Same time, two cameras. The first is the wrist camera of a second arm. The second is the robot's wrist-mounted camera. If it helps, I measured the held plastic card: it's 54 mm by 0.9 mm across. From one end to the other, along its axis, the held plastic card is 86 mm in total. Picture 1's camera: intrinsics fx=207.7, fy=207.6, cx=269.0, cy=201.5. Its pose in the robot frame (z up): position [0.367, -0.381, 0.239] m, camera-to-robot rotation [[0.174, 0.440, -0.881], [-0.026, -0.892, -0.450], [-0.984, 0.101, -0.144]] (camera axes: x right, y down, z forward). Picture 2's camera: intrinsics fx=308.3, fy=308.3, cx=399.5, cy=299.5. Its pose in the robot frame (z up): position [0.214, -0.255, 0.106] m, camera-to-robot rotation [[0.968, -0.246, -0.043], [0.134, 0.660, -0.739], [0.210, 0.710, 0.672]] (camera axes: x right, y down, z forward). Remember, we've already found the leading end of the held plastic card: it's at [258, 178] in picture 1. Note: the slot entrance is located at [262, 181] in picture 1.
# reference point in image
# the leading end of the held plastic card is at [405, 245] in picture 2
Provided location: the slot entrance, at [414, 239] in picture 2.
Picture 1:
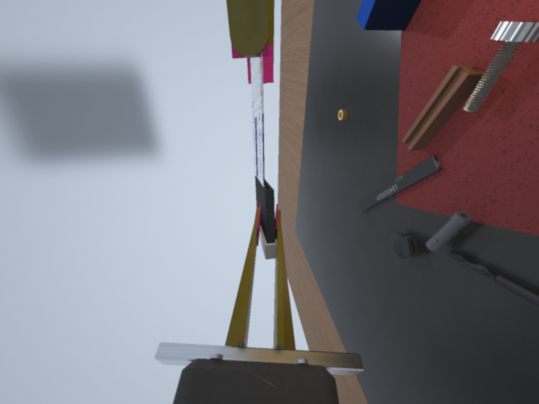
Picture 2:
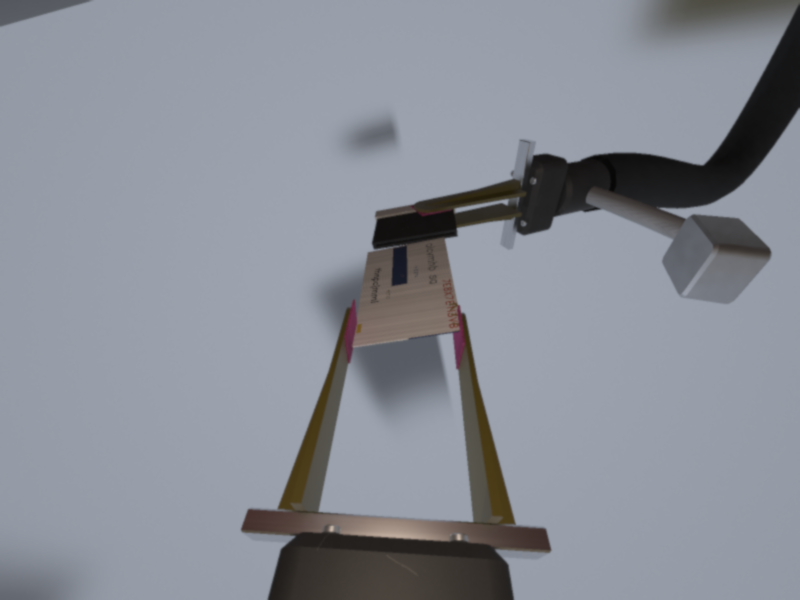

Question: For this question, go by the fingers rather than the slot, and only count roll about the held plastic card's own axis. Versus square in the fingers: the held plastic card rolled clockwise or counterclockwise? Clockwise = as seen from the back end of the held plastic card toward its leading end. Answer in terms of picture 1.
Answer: Counterclockwise
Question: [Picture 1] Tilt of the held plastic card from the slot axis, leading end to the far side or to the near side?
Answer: Far side
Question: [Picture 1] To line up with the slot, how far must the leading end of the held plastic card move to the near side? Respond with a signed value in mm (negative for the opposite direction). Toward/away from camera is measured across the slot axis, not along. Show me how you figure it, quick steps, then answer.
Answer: Picture 1: leading end at [258, 178], slot at [262, 181]
Picture 2: leading end at [405, 245], slot at [414, 239]
Let g be the gap along the axis, d the offset away from picture 1's camera, and s the offset to the right in picture 1
s ≈ -3.2 mm
In picture 1 it looks 2.4 mm out along the axis: 0.98 g + 0.18 d = 2.4
In picture 2 it looks -5.8 mm across the axis (right is positive): -1.0 d - 0.08 s = -5.8
Solving: g = 1.3 mm, d = 6.1 mm
Final answer: 6.1
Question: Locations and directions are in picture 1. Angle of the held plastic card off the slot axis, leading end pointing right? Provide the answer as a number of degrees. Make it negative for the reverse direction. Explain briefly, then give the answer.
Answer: Leading end at [258, 178]
50 mm back along its center line: [256, 106]
If it were straight, that would be at [255, 107]
The difference has a component of 1.4 px right
At about 1.45 px/mm, that's 1.4 / 1.45 = 1.0 mm
Its back end leans asin(1.0 / 50) = 1° that way, so its leading end points left
Final answer: -1
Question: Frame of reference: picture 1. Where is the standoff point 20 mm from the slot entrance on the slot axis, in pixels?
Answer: [261, 153]
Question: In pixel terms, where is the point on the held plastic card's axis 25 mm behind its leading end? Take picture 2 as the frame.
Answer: [405, 266]
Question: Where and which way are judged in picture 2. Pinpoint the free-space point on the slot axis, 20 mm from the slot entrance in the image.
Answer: [413, 256]
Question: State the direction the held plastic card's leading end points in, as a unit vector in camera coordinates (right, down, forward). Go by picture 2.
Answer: [0.01, -0.66, 0.75]
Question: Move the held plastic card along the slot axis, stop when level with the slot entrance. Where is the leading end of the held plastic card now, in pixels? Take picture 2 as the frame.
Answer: [405, 244]
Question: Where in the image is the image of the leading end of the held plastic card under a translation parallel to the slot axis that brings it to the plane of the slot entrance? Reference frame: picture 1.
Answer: [258, 180]
